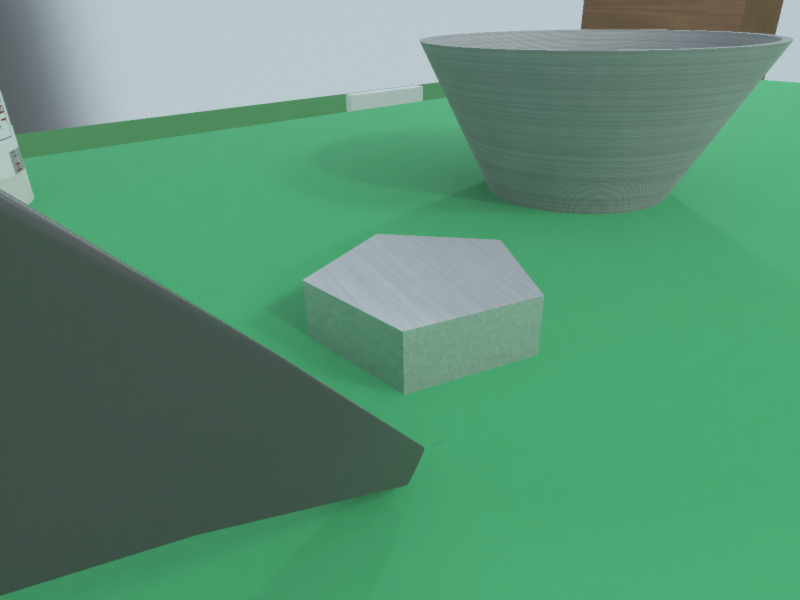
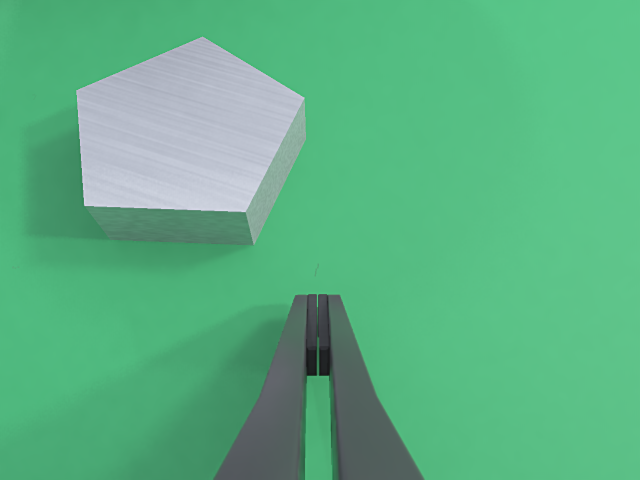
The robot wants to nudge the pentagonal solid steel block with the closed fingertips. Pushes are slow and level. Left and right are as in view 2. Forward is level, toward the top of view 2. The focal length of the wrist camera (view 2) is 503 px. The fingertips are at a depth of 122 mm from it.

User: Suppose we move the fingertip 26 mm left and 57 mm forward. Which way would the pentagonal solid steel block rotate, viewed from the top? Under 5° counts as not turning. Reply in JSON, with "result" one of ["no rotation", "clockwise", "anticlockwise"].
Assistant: {"result": "anticlockwise"}
